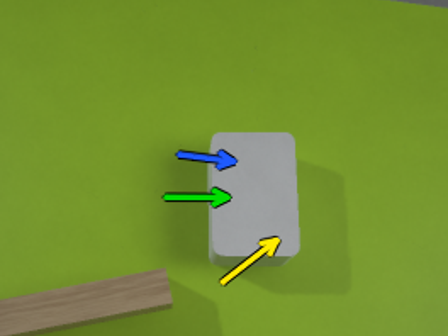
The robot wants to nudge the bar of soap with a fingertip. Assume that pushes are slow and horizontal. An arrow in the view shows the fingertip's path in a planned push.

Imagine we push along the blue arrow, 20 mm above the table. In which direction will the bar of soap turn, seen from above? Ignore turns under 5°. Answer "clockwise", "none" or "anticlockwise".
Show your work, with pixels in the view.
The push goes from (179, 154) to (233, 161).
In the view, it goes mostly right.
The center of mass is at (250, 200). Projected to the push's height, it's at (253, 195).
The push's line passes above the center of mass.
Pushing right, above the center of mass, turns it clockwise.
Answer: clockwise
